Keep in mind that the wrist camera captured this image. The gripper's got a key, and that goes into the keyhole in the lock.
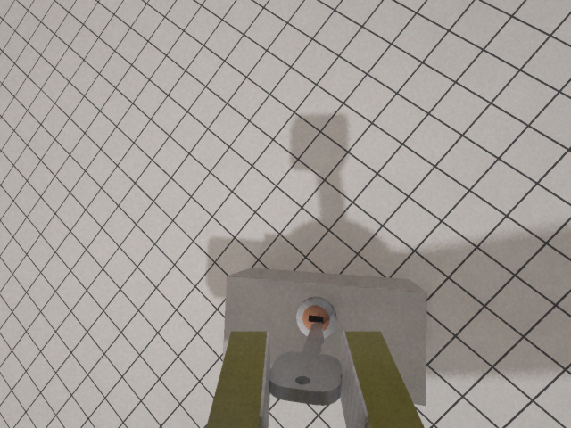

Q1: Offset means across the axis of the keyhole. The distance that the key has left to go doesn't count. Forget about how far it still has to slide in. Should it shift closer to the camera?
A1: Yes
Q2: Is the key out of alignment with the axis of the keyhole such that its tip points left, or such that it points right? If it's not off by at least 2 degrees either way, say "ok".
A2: ok
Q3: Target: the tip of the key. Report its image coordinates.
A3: (319,325)
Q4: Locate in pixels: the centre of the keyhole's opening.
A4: (315,319)
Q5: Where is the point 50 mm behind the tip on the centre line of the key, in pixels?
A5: (300,395)
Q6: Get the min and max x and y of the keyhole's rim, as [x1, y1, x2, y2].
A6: [308, 315, 323, 323]
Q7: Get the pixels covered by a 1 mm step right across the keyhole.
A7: 2.3
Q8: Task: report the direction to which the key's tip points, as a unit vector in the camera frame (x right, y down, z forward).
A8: [0.23, 0.03, 0.97]
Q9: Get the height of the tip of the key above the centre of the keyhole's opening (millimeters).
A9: 1.8 mm
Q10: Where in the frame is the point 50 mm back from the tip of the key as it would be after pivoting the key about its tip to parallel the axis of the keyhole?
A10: (299,390)
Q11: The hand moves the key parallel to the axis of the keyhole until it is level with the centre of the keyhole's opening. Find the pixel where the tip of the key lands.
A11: (320,323)
